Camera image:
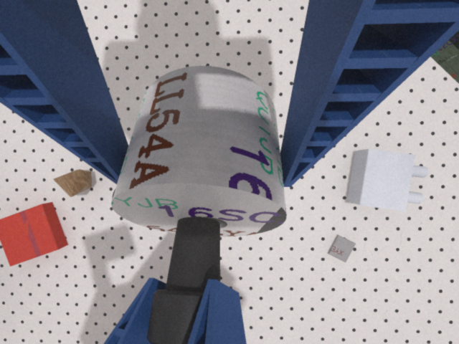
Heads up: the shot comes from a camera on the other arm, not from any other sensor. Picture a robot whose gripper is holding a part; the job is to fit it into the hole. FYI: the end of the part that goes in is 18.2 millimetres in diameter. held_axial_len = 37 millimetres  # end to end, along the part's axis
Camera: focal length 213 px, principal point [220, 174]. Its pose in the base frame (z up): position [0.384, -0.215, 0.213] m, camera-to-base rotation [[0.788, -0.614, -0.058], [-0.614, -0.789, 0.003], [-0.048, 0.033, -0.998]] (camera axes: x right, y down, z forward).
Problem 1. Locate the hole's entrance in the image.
[204, 223]

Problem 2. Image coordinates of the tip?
[199, 223]

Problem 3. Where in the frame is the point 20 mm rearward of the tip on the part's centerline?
[194, 280]

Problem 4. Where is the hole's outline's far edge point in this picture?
[203, 229]

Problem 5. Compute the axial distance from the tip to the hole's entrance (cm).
0.02

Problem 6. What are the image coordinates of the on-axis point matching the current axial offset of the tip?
[203, 224]

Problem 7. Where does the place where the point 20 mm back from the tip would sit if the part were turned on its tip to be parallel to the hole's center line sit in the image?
[193, 280]

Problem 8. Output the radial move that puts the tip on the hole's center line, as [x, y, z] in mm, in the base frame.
[1.1, -1.6, -0.9]

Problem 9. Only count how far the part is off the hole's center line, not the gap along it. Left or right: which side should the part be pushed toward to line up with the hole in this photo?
right

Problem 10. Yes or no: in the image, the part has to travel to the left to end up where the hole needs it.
No

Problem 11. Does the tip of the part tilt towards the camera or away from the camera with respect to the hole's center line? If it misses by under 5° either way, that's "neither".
neither

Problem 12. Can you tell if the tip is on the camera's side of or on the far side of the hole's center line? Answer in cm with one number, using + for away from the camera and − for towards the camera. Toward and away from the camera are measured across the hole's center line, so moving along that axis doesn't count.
-0.08

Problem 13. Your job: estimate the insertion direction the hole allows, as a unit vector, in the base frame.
[0.55, 0.67, -0.50]
